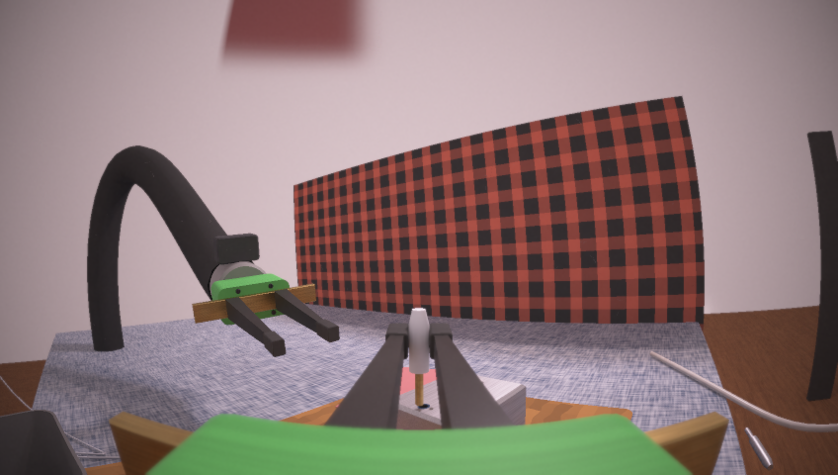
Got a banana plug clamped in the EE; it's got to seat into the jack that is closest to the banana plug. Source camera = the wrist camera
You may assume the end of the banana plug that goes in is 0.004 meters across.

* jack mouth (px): [423, 406]
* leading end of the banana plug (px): [419, 405]
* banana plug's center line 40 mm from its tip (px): [418, 325]
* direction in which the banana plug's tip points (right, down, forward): [0.00, 1.00, -0.03]
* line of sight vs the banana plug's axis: 65.3°
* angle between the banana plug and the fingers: 91.8°
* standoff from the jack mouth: 2 mm
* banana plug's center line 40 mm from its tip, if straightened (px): [414, 325]
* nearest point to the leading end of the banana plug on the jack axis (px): [423, 403]
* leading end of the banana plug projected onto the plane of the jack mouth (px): [419, 408]
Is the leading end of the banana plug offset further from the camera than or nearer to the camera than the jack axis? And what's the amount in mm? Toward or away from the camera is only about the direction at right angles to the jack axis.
nearer, 2 mm
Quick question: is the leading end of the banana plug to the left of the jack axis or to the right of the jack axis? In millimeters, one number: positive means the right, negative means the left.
-2
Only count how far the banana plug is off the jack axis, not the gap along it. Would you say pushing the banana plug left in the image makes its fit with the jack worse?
Yes
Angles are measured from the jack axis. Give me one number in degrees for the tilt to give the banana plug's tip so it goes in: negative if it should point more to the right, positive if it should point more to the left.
-3.2°
